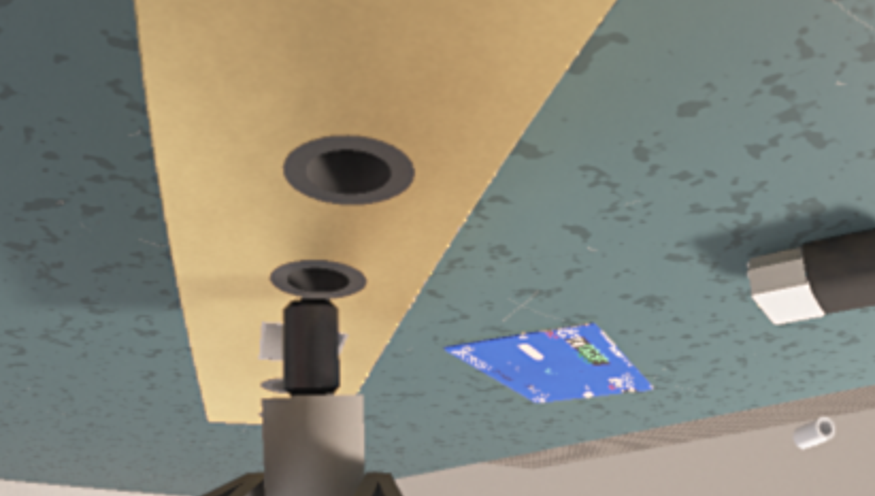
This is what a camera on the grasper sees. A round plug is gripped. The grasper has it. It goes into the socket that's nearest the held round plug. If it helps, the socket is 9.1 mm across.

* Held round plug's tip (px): (310, 301)
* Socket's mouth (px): (318, 280)
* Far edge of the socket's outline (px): (317, 292)
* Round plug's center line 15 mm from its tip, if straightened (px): (304, 400)
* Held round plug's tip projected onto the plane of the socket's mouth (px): (311, 287)
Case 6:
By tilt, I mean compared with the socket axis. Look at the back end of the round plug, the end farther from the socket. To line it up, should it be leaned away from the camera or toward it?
Toward it
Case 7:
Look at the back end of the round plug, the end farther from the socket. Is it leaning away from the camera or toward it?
Away
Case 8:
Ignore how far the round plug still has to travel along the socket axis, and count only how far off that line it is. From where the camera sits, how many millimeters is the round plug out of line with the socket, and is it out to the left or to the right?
1 mm, to the left
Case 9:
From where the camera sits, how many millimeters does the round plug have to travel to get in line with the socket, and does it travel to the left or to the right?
1 mm, to the right
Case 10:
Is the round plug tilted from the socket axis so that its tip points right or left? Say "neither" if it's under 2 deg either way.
Left
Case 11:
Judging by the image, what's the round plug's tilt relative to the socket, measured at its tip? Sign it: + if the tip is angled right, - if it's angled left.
-4.1°
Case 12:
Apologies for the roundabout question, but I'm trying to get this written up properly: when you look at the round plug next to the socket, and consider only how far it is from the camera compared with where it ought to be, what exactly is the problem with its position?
It's too far from the camera
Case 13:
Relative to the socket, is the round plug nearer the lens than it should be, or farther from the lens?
Farther
